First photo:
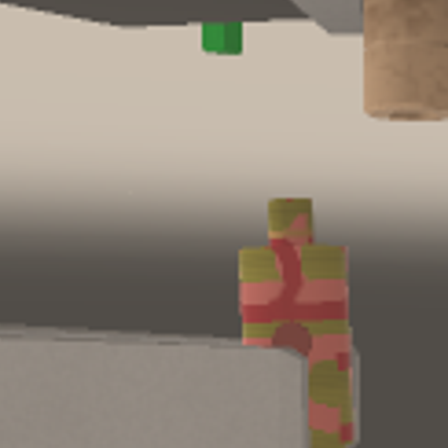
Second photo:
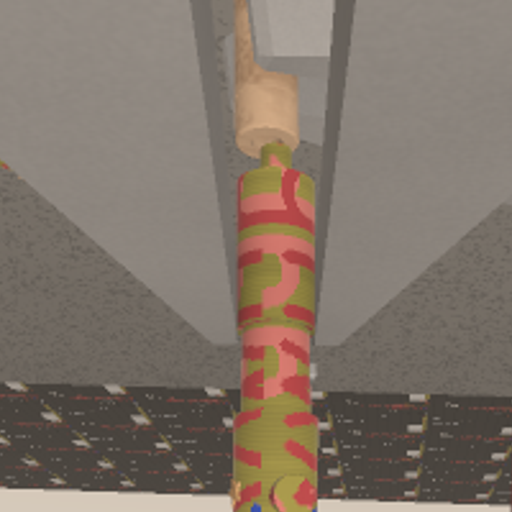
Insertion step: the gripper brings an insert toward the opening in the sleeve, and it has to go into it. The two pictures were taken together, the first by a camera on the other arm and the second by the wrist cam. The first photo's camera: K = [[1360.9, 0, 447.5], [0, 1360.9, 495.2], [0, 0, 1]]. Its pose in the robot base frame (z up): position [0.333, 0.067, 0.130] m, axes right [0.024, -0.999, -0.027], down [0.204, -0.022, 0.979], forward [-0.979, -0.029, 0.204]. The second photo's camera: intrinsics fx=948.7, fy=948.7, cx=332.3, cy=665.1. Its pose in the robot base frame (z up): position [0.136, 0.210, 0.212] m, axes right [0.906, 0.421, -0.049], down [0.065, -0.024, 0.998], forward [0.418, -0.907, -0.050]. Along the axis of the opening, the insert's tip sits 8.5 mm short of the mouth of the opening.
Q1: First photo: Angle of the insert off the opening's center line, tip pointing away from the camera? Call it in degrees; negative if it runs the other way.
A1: 0

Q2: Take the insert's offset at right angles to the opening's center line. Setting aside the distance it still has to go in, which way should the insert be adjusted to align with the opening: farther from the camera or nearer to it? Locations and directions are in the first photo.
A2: Nearer

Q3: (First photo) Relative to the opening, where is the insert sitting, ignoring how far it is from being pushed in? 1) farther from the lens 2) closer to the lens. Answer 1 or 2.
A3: 1

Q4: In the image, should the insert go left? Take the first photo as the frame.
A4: No

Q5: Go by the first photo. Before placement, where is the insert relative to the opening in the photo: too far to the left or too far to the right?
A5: It's too far to the left.

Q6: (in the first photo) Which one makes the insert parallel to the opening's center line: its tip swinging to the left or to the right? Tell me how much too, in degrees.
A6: Right, 2°

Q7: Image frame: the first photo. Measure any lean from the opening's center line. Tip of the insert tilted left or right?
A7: Left
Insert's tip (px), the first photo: [289, 199]
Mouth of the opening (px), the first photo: [413, 115]
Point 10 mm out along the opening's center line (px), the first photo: [413, 212]
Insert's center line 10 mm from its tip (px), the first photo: [294, 293]
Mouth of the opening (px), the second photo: [267, 143]
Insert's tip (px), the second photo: [275, 150]
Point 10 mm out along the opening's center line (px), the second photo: [267, 205]
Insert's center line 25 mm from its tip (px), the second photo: [275, 321]
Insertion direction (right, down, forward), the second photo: [-0.01, -1.00, 0.00]
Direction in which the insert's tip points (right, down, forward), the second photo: [0.00, -1.00, -0.04]
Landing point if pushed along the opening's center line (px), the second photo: [275, 92]
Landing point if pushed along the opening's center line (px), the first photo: [289, 118]

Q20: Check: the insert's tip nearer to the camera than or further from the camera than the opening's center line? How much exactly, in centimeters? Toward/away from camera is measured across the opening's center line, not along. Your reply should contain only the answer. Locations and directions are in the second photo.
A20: Nearer, 1.38 cm

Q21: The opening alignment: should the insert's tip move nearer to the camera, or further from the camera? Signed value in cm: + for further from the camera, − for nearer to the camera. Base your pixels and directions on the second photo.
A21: 1.38

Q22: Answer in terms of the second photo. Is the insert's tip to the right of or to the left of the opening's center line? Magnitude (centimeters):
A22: Right, 0.14 cm

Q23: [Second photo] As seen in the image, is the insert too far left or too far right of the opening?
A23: Too far right
